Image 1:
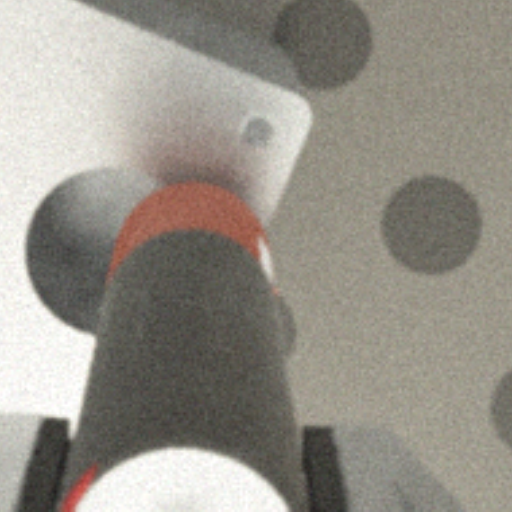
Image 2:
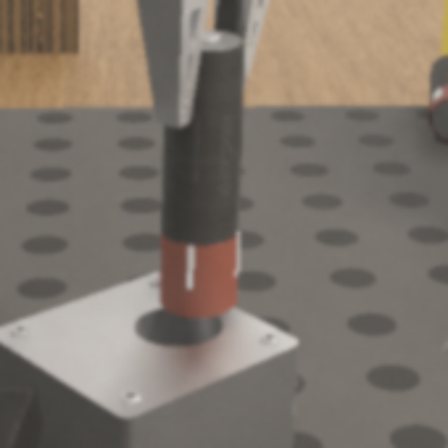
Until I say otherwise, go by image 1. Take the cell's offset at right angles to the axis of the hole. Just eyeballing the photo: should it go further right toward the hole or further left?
It should go further left.
